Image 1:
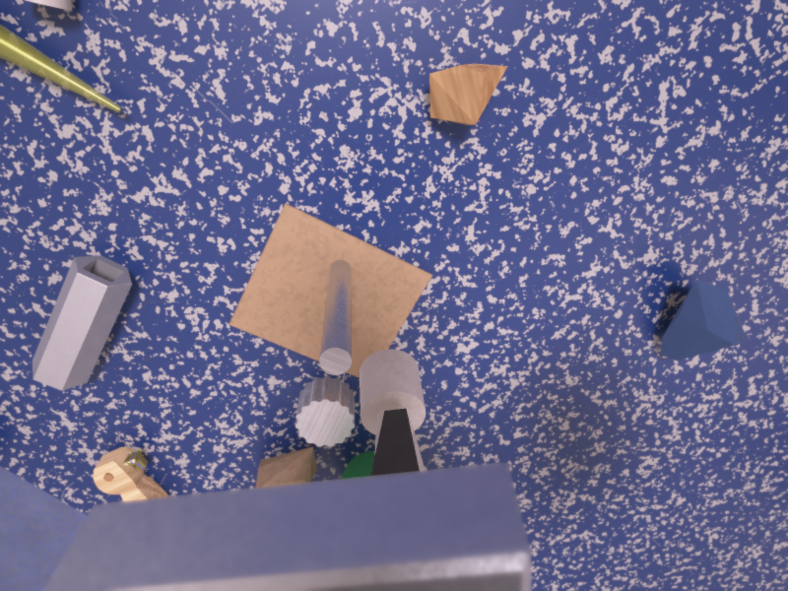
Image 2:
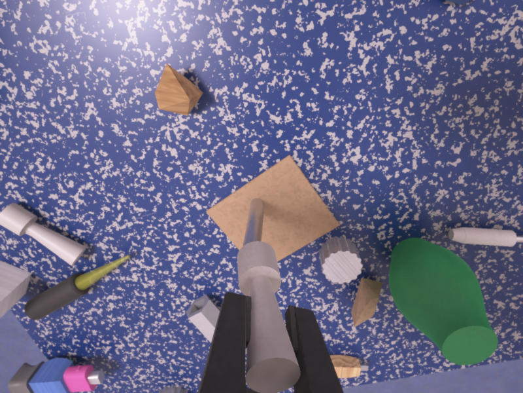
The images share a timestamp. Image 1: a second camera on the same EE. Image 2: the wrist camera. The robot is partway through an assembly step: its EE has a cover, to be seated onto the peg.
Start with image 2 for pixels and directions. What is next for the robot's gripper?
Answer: Tilt the cover's back end 9° left and 3° to the near side, pivoting on its leading end. Move the cover 2.3 mm left and 13.0 mm to the far side. Then slide it straight on.
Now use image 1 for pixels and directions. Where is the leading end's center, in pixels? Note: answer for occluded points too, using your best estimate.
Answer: (388, 371)
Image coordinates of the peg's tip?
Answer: (335, 361)
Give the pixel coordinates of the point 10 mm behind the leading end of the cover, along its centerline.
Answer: (392, 401)
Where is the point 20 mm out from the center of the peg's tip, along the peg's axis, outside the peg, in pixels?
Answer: (333, 410)
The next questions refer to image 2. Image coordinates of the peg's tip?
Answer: (248, 270)
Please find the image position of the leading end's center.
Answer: (256, 256)
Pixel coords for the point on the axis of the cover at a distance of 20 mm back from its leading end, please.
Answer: (261, 296)
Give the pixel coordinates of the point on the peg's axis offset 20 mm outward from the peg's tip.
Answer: (244, 304)
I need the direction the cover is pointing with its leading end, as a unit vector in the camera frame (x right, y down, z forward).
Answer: [-0.10, -0.46, 0.88]
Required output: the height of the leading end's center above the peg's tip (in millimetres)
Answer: 8.8
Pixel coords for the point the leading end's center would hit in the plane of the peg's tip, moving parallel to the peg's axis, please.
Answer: (257, 243)
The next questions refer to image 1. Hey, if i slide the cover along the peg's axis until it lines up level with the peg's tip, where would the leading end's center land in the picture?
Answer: (386, 352)
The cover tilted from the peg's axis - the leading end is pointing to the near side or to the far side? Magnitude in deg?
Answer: 9° to the near side
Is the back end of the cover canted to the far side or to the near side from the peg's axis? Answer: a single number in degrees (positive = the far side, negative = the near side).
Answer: 9
